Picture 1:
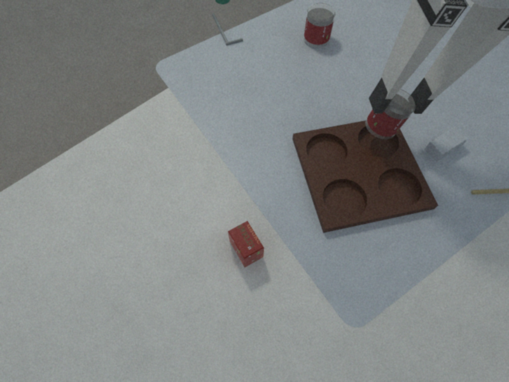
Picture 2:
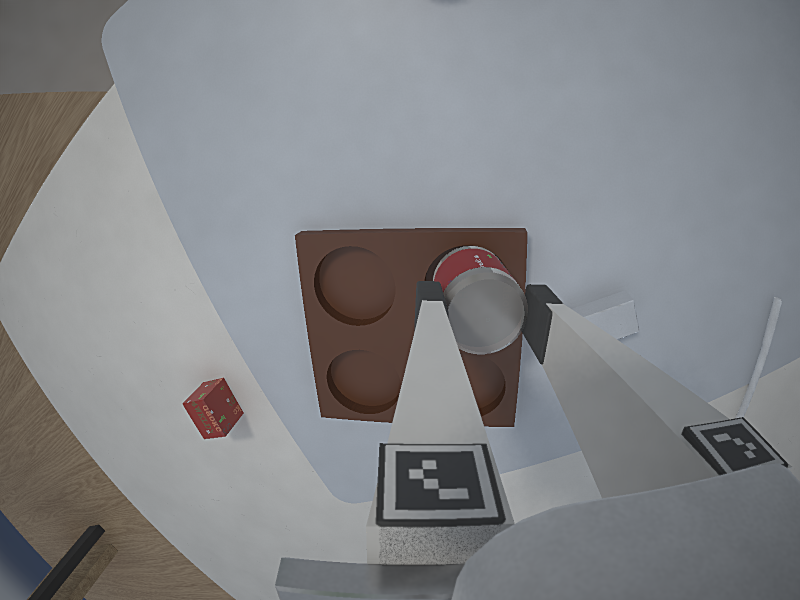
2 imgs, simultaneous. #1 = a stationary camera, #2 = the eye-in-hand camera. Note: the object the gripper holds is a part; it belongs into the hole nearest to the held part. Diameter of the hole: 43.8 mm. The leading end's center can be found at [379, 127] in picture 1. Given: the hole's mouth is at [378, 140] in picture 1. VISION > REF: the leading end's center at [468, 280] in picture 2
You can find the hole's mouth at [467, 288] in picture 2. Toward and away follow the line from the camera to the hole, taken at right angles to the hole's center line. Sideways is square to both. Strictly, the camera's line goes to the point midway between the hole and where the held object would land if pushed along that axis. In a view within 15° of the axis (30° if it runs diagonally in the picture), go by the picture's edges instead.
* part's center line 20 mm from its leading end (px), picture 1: [388, 114]
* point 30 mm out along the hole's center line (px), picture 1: [387, 122]
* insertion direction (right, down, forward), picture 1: [0.00, 0.46, 0.89]
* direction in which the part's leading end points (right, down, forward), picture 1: [-0.17, 0.47, 0.86]
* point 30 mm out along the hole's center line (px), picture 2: [466, 311]
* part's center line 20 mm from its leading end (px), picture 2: [476, 296]
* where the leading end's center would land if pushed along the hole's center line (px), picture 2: [469, 272]
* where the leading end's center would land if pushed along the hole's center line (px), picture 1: [376, 134]
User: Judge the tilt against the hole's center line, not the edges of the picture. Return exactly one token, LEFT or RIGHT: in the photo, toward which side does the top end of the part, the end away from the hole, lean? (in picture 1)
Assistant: RIGHT
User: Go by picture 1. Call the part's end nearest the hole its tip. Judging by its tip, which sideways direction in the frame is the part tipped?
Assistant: Left
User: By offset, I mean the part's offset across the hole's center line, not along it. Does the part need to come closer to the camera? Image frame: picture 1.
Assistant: Yes.
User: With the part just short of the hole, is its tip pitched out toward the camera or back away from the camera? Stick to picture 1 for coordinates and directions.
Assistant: Out toward the camera
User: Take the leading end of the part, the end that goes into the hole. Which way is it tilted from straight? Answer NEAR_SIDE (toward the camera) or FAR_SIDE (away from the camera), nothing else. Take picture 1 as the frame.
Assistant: NEAR_SIDE
